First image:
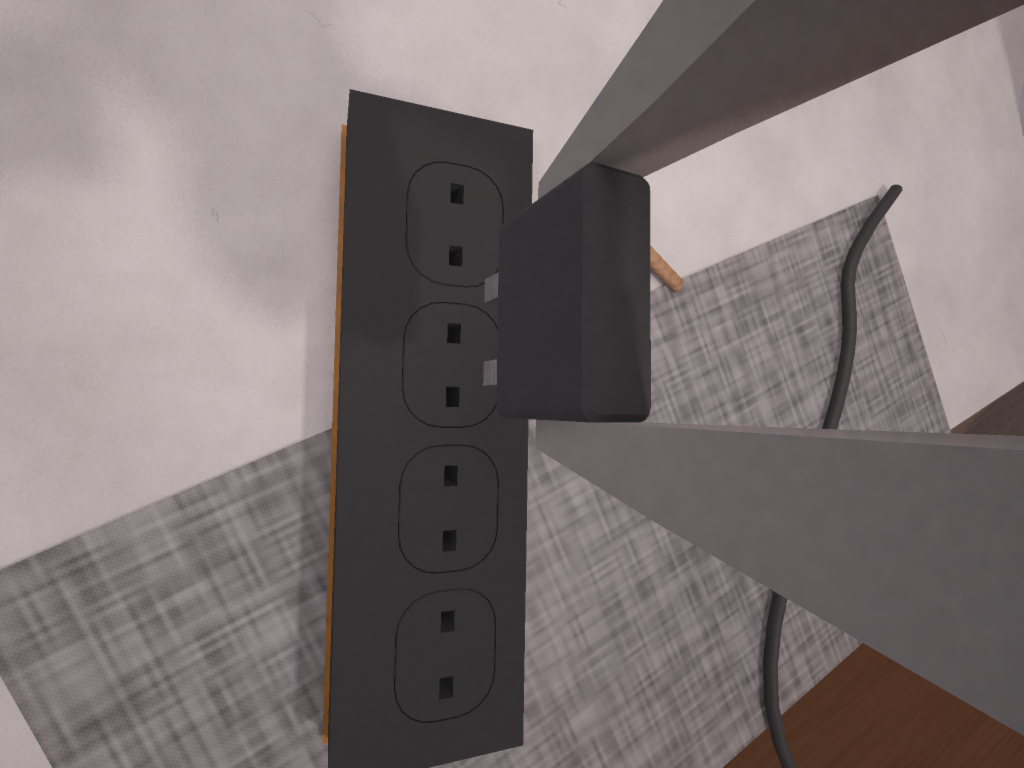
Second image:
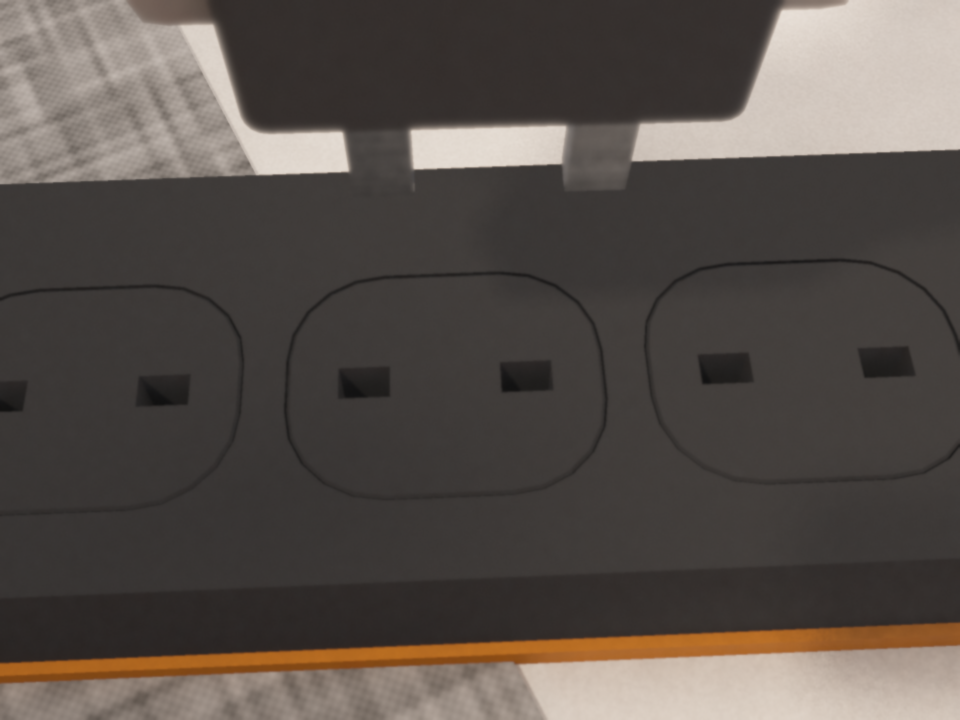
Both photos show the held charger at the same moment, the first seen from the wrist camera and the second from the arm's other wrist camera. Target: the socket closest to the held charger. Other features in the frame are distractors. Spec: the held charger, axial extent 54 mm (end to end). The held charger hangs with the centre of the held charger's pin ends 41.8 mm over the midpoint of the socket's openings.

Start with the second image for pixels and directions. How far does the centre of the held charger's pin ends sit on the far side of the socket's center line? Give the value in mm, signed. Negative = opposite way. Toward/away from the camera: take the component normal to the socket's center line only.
0

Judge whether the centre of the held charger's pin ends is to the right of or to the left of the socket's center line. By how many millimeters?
right, 6 mm

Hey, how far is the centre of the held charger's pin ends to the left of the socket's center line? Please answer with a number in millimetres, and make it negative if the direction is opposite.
-6

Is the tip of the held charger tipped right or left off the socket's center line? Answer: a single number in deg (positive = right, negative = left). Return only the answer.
-1

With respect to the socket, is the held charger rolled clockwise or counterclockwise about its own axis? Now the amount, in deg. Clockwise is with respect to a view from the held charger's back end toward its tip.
0 degrees

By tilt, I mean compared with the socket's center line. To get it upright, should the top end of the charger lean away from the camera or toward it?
away

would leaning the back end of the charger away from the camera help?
yes
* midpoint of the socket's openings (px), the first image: (453, 365)
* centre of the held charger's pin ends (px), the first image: (490, 333)
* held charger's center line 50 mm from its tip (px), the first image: (607, 297)
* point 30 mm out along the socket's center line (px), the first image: (478, 358)
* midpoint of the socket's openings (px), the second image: (445, 379)
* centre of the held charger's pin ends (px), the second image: (488, 179)
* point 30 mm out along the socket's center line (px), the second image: (437, 249)
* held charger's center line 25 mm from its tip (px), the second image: (493, 22)
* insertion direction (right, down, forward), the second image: [0.01, 0.51, 0.86]
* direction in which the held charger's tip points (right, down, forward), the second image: [-0.01, 0.40, 0.92]
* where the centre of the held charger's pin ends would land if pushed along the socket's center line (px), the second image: (488, 375)
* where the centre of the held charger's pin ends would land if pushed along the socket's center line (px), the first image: (453, 348)
